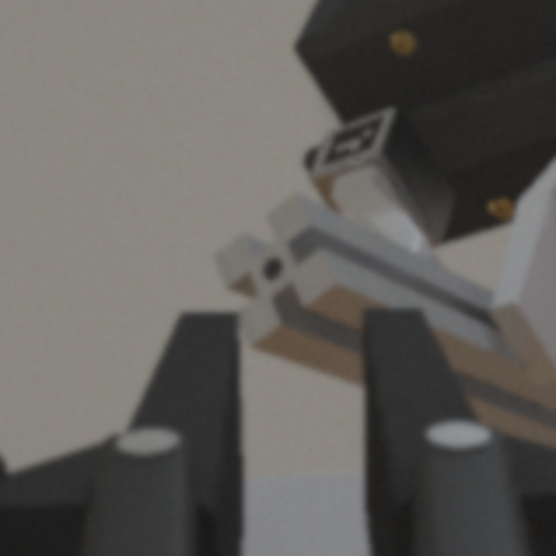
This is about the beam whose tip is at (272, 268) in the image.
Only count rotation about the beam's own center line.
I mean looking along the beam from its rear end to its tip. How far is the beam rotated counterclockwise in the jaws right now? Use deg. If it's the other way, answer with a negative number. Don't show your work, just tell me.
-19
